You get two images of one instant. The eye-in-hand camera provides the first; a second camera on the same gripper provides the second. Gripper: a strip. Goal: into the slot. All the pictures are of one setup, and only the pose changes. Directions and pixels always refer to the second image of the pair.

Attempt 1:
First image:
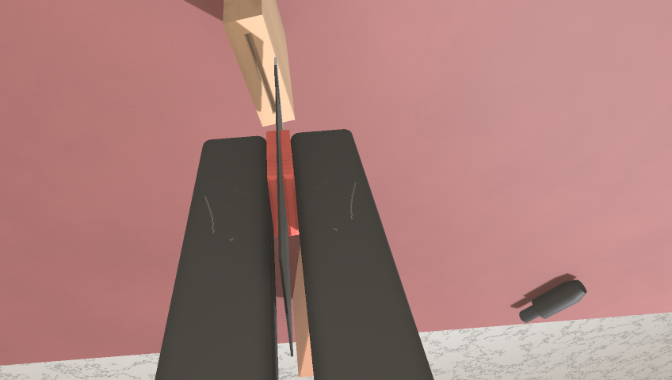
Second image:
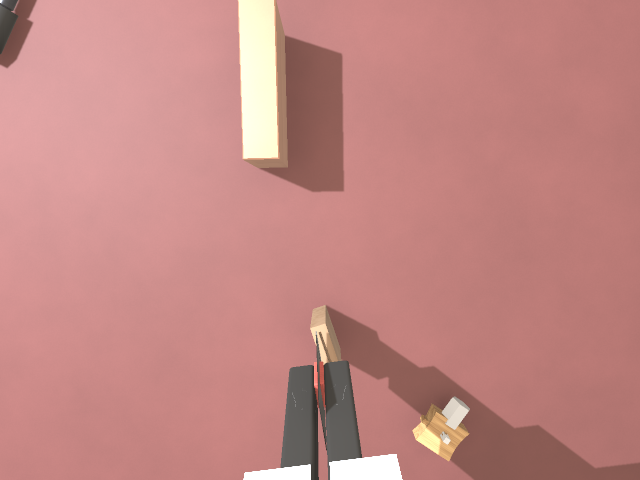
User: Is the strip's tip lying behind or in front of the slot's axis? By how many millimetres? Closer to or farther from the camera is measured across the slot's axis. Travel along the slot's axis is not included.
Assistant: 2.7 mm in front
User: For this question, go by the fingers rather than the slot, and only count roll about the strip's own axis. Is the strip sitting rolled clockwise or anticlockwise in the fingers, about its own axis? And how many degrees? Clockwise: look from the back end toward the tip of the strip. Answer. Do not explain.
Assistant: 0°

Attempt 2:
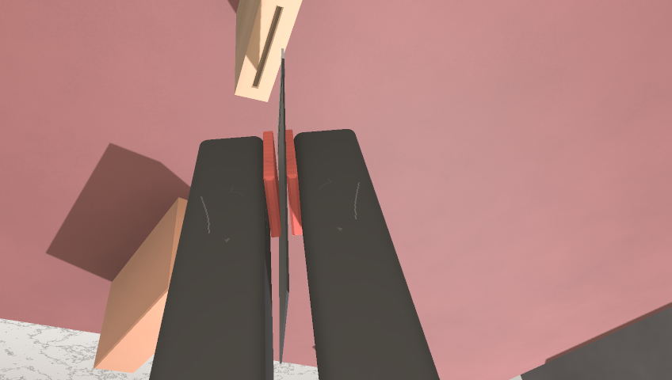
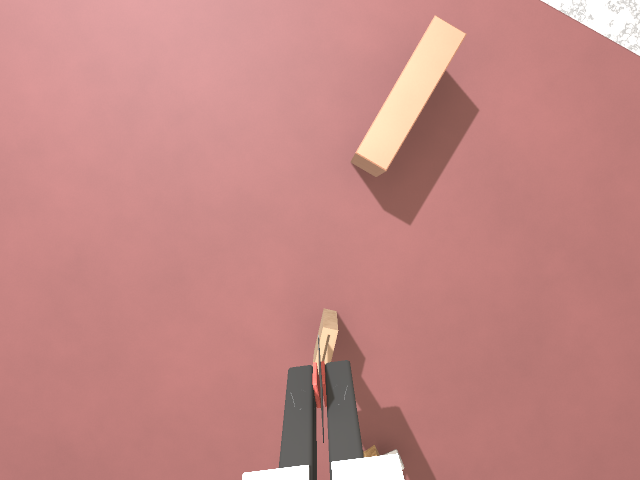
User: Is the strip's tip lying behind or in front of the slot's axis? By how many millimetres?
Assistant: 3.7 mm in front
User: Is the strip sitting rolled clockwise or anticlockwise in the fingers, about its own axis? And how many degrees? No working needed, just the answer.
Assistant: 7° clockwise

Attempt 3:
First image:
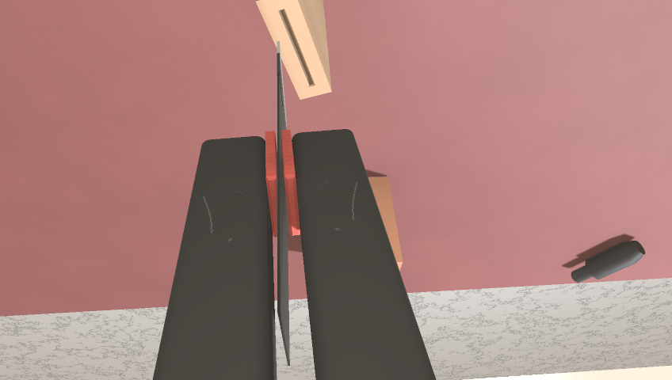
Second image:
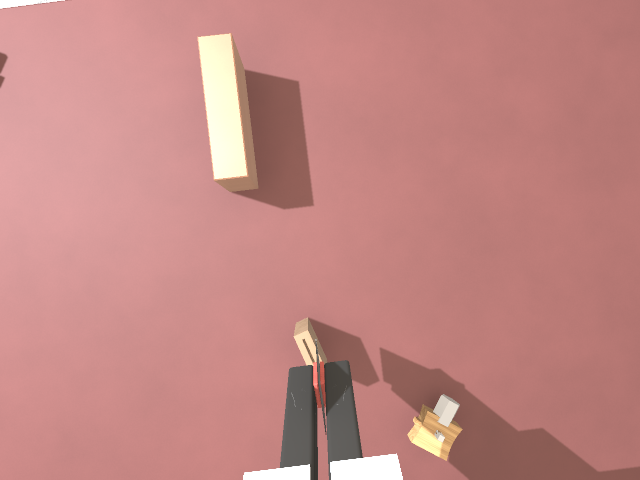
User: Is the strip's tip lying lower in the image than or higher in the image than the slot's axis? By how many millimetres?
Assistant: 1.8 mm higher
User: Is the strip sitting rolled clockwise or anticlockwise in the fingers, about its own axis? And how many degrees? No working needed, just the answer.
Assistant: 0°
